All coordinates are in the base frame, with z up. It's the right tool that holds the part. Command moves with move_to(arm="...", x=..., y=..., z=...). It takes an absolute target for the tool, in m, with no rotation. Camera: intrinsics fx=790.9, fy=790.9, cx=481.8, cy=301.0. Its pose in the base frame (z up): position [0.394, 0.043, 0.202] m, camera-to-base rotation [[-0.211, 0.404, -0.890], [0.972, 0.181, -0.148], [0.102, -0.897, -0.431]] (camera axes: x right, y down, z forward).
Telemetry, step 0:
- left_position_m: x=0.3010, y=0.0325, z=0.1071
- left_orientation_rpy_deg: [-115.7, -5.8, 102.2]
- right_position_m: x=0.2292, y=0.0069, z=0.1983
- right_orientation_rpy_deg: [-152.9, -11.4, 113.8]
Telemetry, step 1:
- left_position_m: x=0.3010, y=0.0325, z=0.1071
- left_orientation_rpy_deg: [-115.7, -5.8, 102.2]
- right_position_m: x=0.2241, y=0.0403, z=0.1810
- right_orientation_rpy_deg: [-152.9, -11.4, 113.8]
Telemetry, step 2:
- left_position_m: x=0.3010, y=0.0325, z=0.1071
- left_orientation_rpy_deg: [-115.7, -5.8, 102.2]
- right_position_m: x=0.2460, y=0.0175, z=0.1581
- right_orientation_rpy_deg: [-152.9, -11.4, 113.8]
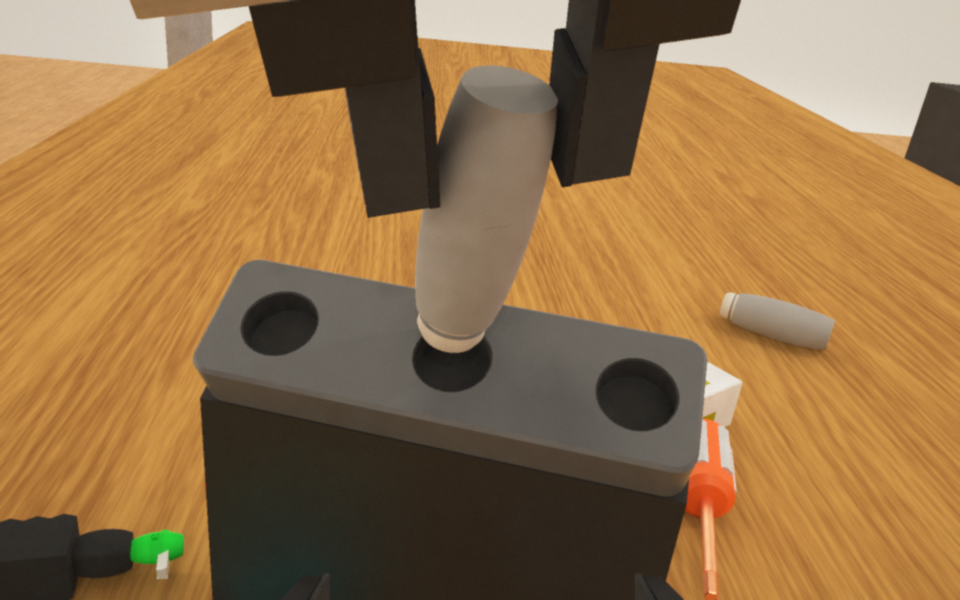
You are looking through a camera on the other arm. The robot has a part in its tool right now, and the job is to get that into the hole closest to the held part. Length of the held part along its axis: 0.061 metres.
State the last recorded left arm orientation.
[-115.7, -5.8, 102.2]
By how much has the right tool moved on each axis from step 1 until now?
x=0.0219, y=-0.0228, z=-0.0229
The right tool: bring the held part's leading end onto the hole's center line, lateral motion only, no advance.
move_to(arm="right", x=0.2492, y=0.0189, z=0.1563)
